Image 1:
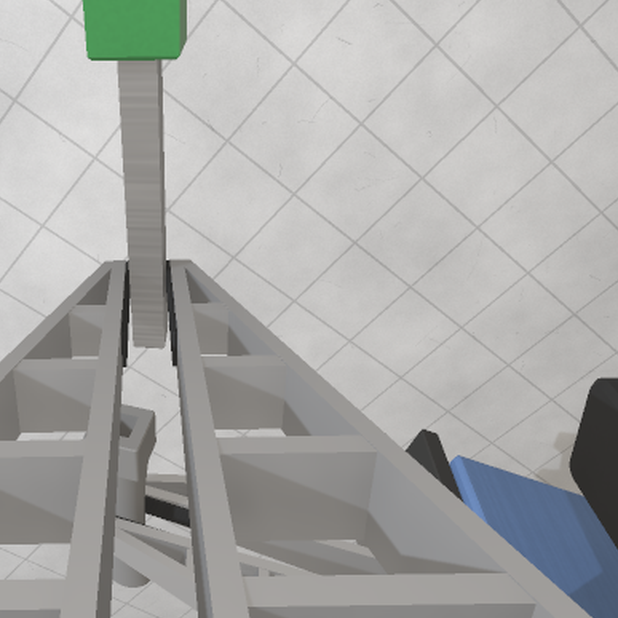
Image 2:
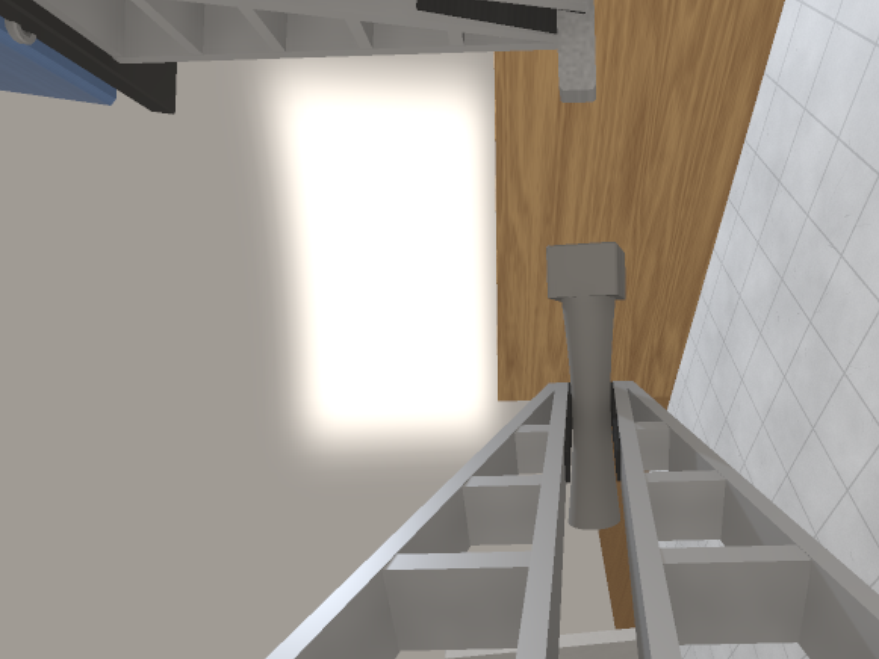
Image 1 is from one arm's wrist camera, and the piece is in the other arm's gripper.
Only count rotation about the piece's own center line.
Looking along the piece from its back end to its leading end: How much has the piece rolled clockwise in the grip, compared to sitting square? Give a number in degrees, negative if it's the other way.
-11
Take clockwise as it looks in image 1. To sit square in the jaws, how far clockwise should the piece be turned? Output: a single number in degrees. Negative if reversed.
-11
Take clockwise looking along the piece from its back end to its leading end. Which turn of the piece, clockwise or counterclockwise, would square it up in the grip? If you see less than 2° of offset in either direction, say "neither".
Clockwise
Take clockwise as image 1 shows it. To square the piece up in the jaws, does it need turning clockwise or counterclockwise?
Counterclockwise
